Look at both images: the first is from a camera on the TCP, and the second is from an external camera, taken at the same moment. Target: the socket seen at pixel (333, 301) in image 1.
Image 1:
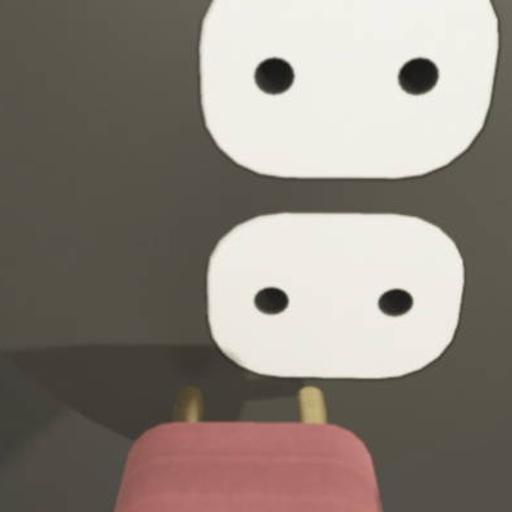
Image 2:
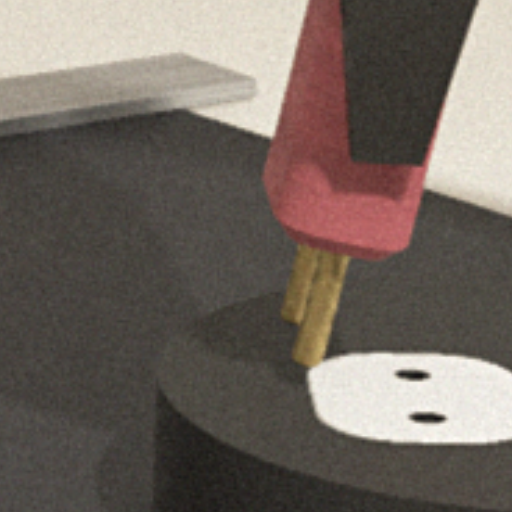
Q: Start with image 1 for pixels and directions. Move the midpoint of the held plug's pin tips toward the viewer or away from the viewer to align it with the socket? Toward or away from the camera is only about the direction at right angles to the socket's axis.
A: toward

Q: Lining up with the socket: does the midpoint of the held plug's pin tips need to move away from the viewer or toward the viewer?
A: toward

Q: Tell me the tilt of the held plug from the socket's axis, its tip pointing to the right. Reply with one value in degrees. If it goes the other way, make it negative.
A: -1

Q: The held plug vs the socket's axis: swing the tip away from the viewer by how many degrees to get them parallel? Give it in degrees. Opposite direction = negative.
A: -11

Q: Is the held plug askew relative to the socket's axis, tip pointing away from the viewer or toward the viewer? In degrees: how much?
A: away, 11°

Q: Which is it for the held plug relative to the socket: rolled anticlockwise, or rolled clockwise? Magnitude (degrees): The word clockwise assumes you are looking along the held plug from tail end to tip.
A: 0°

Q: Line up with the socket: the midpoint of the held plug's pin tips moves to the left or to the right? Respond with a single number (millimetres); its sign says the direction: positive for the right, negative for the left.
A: 13.7
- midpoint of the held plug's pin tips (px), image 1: (249, 397)
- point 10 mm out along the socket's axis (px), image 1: (339, 346)
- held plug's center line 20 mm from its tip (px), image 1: (249, 484)
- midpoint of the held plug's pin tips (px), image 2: (299, 342)
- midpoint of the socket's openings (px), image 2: (419, 395)
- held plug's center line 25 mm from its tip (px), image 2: (341, 180)
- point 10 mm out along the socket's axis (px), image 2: (423, 328)
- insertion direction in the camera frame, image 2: [-0.03, 0.97, 0.26]
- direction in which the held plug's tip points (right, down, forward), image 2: [-0.23, 0.94, 0.25]
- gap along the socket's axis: 3.6 mm
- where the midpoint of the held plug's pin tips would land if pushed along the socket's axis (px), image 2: (298, 365)
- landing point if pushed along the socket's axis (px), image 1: (250, 380)

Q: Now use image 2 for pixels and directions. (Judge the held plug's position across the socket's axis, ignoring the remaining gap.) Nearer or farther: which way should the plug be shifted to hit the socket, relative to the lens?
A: Nearer

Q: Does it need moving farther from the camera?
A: No.
